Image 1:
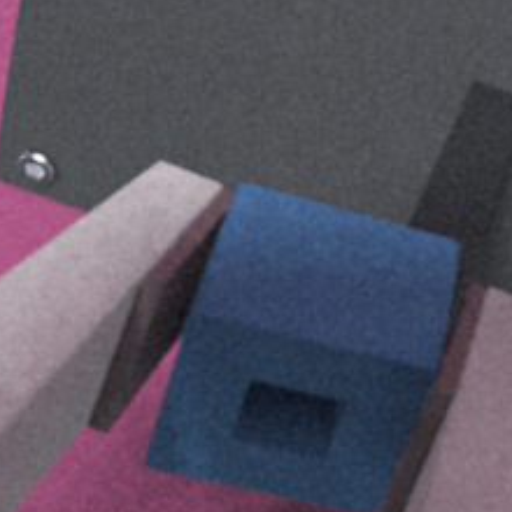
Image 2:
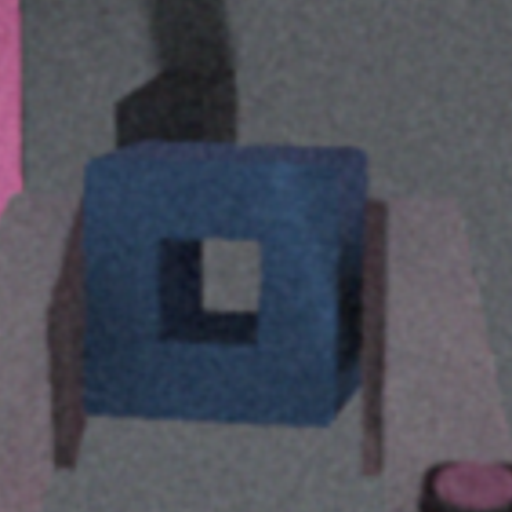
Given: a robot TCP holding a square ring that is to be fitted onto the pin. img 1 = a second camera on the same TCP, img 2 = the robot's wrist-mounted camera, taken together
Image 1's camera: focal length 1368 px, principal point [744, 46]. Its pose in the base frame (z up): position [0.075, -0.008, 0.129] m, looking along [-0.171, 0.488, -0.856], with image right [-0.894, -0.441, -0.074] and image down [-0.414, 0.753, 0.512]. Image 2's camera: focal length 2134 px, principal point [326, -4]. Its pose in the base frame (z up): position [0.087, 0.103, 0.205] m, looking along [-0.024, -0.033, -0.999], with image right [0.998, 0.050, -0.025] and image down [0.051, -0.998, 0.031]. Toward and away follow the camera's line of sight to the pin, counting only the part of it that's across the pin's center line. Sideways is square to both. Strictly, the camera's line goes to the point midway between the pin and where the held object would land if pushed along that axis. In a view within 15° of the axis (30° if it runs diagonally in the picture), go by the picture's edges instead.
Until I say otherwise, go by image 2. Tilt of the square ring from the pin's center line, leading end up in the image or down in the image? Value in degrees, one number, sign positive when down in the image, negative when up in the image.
1
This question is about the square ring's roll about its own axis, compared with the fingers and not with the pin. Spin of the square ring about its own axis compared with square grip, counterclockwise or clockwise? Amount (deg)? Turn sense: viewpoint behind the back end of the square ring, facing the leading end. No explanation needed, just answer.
0°
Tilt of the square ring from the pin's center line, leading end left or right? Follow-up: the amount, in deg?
right, 8°
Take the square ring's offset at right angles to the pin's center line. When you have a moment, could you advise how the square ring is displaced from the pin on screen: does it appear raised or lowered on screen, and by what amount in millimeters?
Lowered, 8.5 mm
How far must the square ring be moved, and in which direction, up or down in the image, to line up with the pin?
8.5 mm up
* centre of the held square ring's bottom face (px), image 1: [325, 286]
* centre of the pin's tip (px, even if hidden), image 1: [391, 356]
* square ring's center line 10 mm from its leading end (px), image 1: [300, 379]
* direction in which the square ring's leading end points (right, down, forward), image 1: [-0.06, -0.57, 0.82]
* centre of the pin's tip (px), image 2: [159, 146]
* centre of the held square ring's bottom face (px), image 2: [250, 263]
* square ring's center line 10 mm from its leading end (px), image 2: [220, 283]
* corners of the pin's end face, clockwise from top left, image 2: [114, 102], [202, 102], [203, 190], [115, 190]
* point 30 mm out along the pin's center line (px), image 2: [109, 195]
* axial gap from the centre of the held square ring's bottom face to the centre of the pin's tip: 3.1 mm
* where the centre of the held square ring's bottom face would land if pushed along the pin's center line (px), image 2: [252, 257]
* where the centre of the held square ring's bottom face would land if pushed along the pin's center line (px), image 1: [337, 261]
